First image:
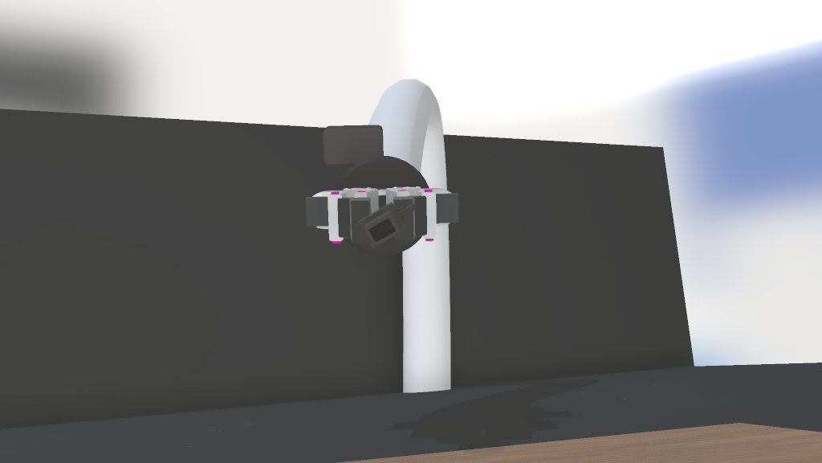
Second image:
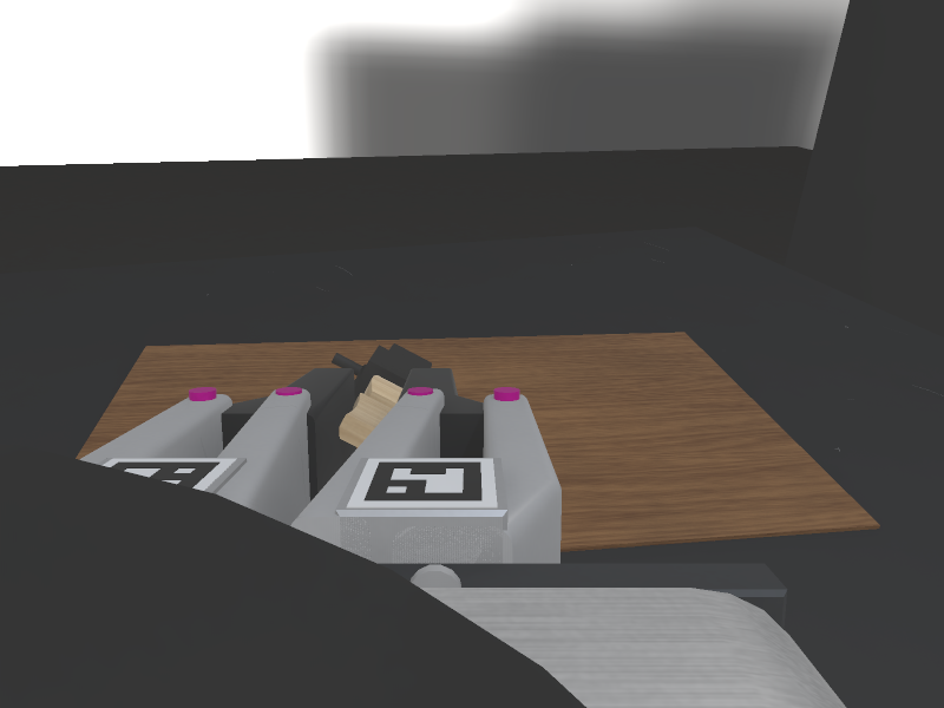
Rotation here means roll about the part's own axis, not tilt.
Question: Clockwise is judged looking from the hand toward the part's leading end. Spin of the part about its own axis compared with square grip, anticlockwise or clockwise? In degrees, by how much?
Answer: clockwise, 28°

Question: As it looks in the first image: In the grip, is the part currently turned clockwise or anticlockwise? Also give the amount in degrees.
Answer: anticlockwise, 28°
